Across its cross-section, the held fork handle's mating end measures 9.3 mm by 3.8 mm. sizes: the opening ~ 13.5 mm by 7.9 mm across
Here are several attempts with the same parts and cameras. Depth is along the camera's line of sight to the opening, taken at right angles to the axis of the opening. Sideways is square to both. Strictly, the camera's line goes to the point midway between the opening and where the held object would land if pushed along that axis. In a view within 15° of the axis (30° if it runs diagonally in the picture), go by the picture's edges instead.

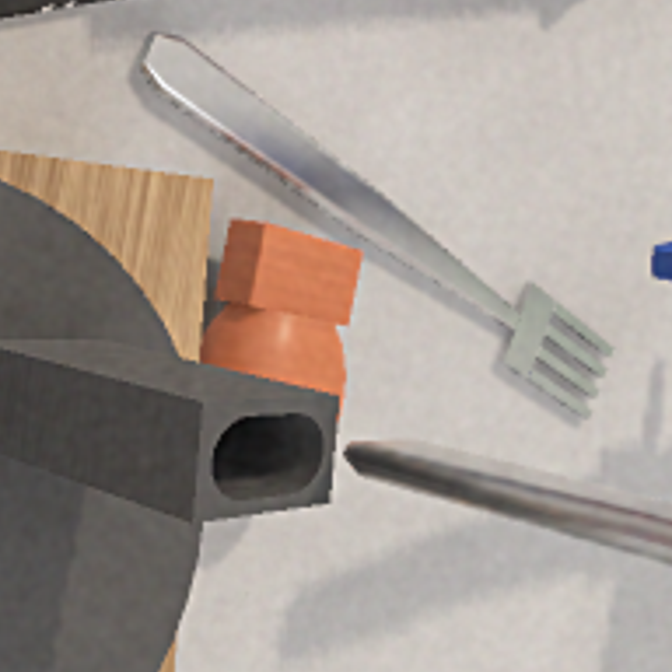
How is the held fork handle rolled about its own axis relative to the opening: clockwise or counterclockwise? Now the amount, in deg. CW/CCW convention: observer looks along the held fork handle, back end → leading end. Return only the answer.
clockwise, 1°
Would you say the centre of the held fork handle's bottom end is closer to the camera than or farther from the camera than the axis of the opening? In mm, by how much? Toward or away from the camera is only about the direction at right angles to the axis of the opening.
farther, 11 mm
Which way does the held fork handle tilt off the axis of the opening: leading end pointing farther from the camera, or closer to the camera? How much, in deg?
farther, 4°
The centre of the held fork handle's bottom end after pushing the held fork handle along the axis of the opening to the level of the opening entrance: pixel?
[354, 448]

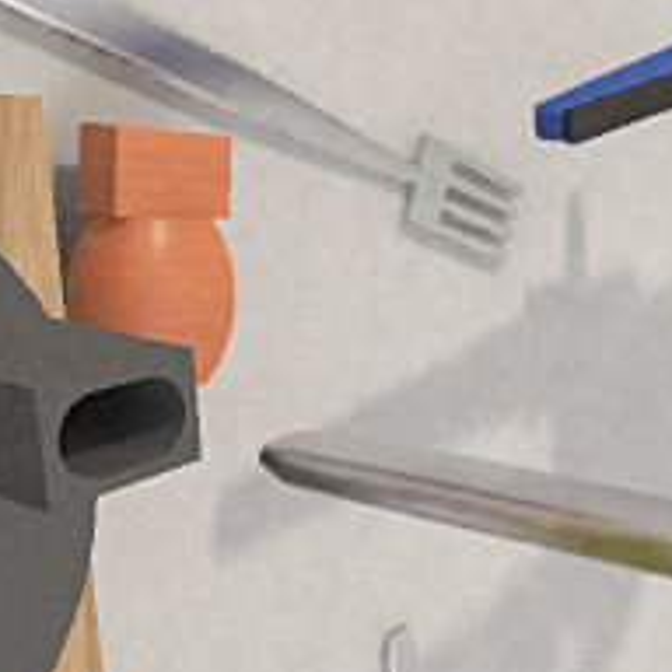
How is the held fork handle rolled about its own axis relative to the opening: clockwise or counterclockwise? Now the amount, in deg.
0°
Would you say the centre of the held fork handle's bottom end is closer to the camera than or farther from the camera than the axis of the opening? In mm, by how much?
farther, 10 mm
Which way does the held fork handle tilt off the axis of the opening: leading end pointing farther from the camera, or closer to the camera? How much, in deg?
closer, 7°
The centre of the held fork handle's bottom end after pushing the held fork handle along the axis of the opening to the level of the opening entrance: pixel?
[207, 430]

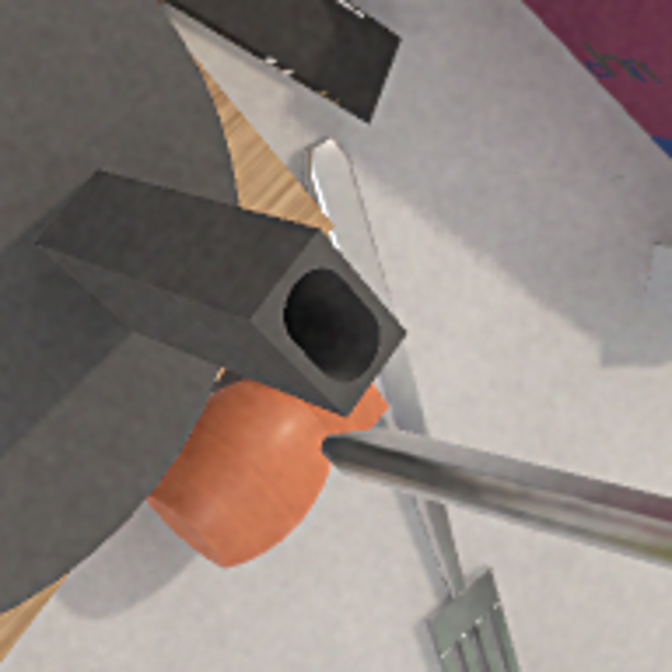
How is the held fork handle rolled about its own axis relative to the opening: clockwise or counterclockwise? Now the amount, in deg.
counterclockwise, 40°
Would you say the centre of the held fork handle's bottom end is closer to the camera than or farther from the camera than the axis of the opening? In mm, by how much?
farther, 5 mm
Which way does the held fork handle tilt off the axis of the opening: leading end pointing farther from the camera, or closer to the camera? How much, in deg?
closer, 2°
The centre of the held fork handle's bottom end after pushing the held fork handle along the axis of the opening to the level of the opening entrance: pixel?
[328, 438]

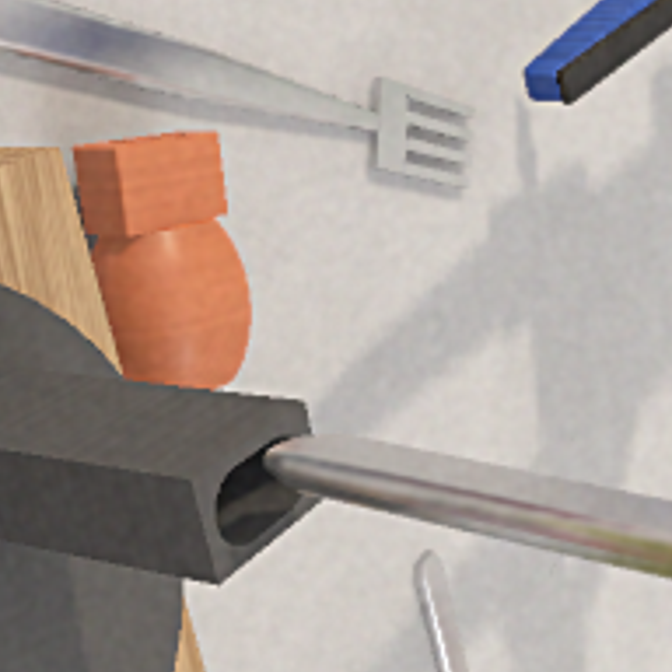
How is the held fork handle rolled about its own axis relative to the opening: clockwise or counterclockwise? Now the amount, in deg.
clockwise, 10°
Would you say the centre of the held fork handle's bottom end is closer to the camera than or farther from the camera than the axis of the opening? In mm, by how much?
closer, 2 mm
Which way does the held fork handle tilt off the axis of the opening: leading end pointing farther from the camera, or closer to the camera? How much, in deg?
closer, 1°
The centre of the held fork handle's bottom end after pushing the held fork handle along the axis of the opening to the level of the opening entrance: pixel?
[254, 449]

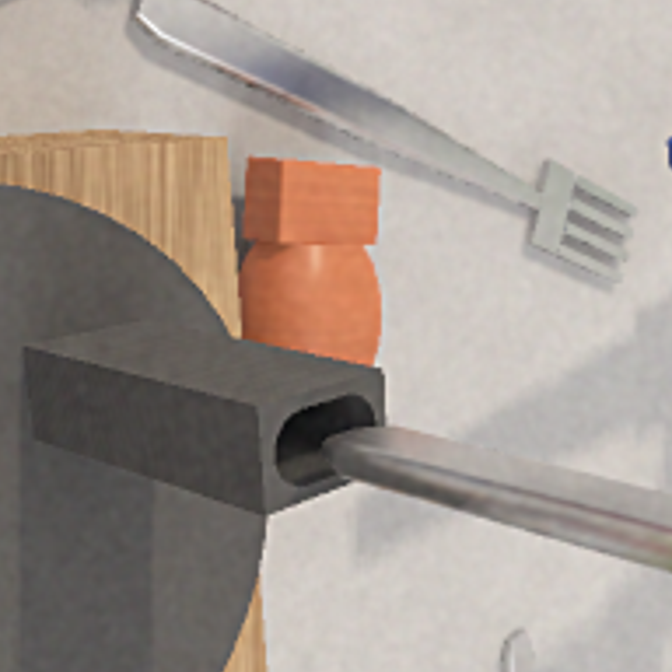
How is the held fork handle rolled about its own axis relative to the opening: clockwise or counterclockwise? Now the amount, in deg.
0°
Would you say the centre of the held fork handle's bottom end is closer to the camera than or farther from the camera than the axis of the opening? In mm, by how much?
0 mm
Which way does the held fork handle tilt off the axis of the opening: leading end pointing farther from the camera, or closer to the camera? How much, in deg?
0°
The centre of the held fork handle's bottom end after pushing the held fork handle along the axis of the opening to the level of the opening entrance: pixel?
[327, 439]

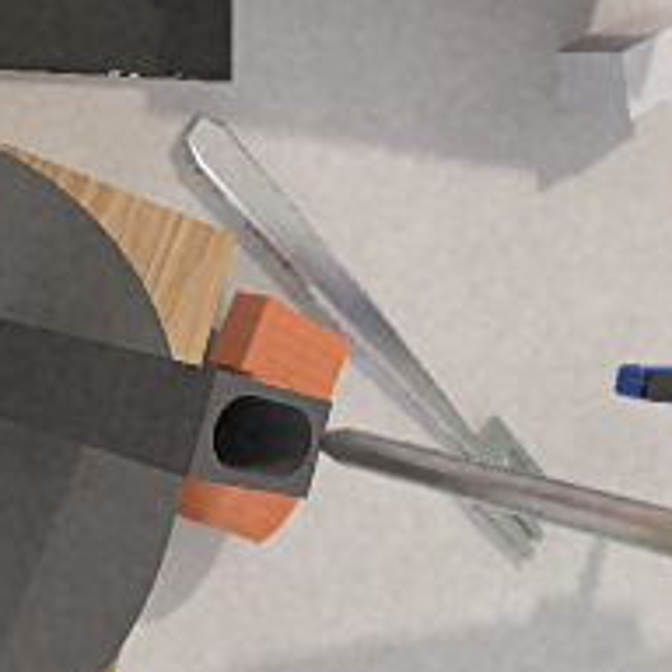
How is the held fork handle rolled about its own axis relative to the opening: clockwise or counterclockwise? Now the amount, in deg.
0°
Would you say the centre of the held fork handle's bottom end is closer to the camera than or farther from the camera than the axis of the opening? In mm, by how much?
closer, 1 mm
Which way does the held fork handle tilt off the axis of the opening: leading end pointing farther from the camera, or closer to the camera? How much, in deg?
0°
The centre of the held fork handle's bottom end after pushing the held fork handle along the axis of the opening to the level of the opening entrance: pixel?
[261, 423]

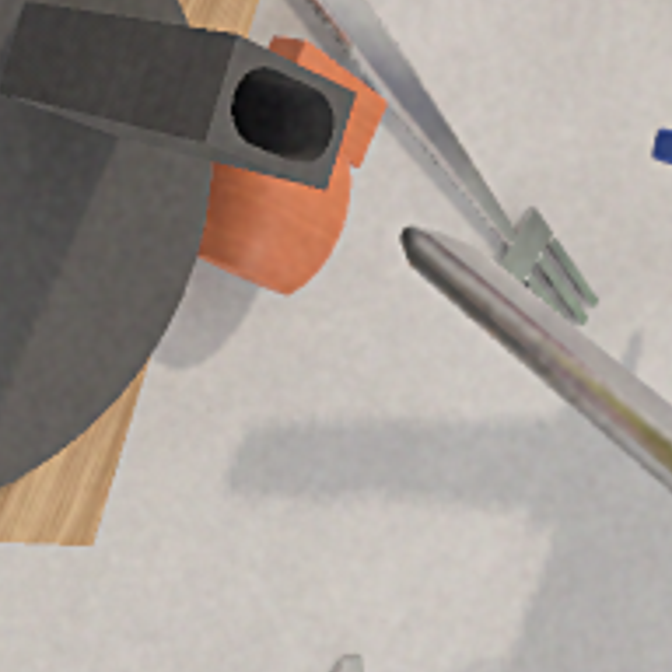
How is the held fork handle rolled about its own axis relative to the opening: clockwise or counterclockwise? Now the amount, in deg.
counterclockwise, 5°
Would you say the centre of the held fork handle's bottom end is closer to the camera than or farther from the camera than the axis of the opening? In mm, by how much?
farther, 4 mm
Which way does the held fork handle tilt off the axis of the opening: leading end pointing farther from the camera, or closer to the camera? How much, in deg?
farther, 3°
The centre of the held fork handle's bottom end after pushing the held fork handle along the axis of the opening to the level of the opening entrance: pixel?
[298, 204]

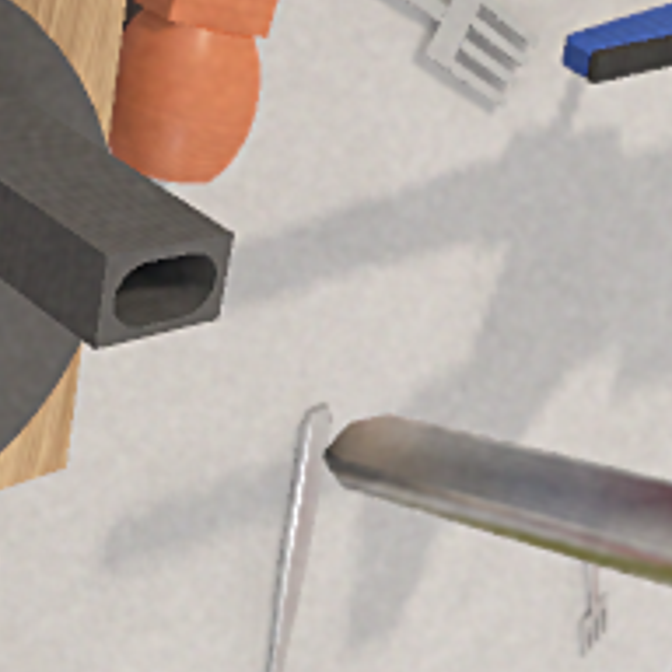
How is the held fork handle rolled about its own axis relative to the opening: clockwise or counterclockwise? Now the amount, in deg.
counterclockwise, 28°
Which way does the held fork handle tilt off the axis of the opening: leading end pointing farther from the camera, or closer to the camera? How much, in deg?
farther, 15°
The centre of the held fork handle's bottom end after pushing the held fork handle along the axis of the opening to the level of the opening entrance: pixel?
[155, 310]
